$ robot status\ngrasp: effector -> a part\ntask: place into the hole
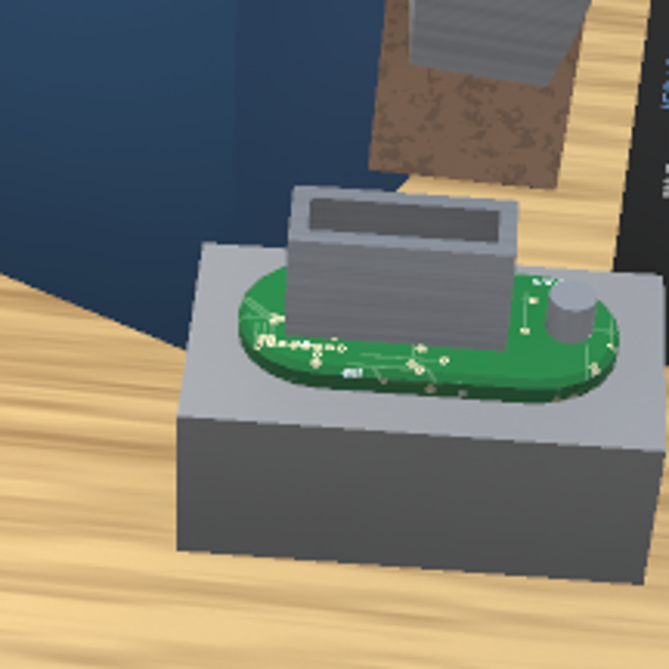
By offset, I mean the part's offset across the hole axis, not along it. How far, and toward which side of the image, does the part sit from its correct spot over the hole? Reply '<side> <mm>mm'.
right 6.8mm
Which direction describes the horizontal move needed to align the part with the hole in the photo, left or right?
Left
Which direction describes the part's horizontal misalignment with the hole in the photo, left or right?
Right
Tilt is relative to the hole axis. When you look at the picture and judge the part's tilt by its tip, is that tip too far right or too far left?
The tip is too far left.
